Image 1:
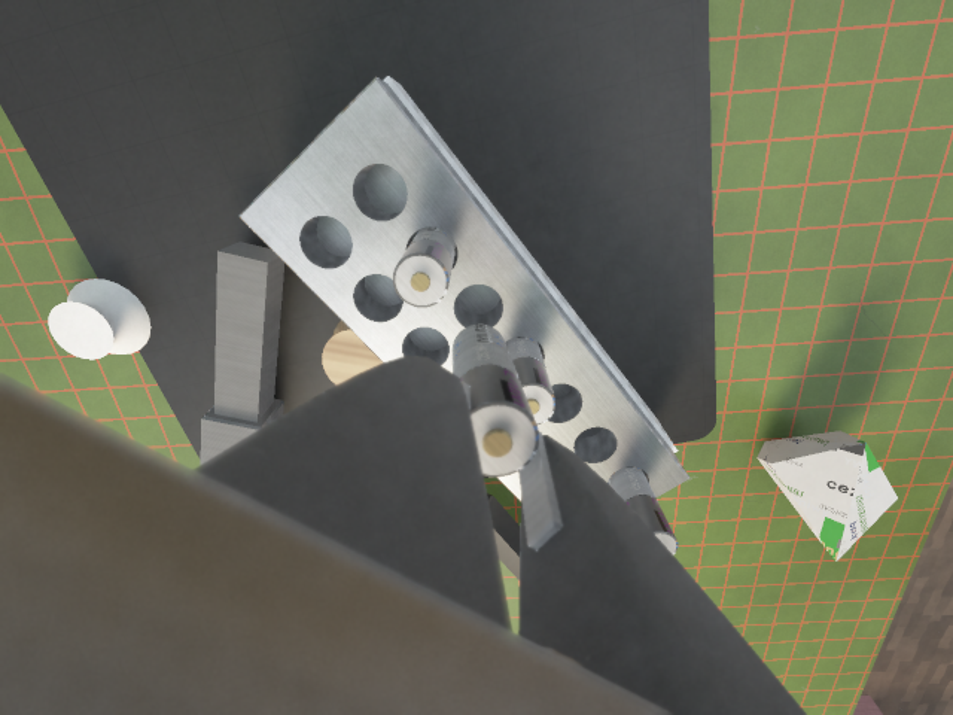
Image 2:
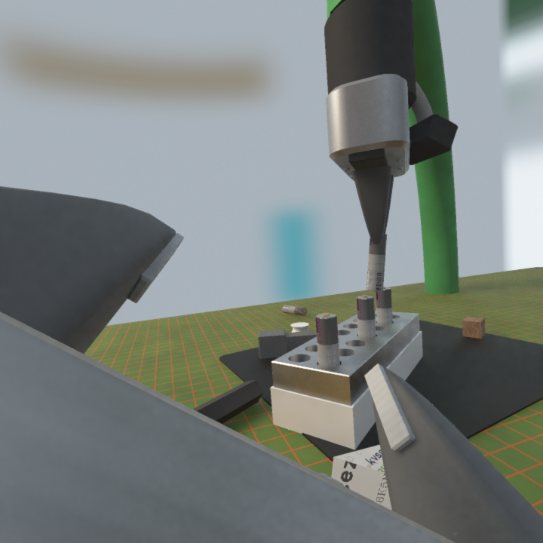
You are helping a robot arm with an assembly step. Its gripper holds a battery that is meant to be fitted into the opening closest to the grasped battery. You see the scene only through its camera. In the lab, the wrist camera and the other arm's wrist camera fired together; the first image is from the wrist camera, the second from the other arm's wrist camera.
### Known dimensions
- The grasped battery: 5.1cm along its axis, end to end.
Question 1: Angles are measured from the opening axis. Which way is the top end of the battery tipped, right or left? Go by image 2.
It's tipped right.
